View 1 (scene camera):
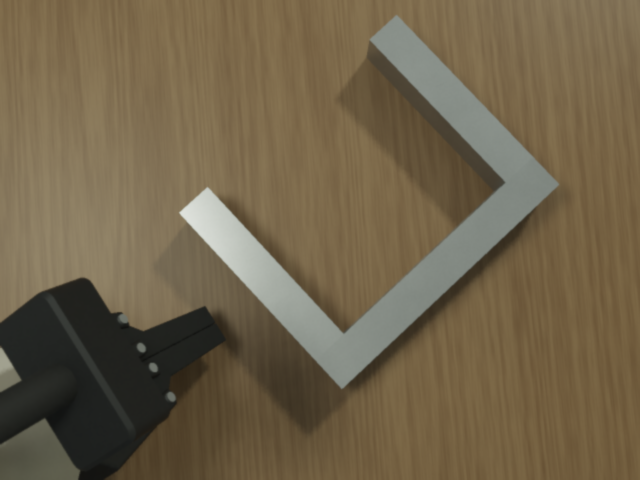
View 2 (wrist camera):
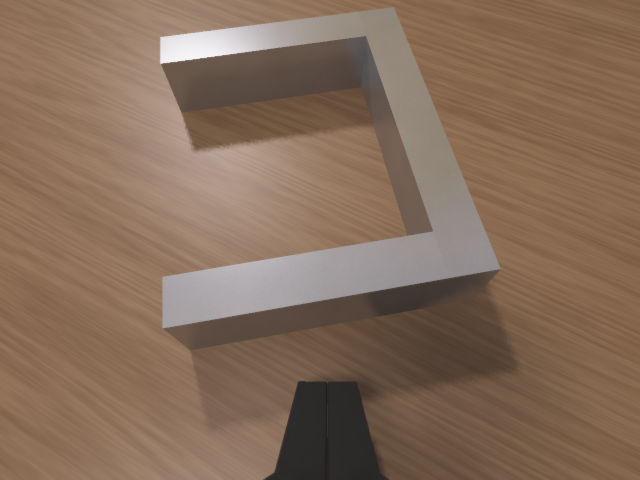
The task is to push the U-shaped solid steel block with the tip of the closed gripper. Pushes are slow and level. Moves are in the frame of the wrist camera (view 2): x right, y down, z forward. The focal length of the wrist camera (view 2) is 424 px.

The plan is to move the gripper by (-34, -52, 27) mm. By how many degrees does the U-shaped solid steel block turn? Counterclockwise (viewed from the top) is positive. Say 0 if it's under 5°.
-17
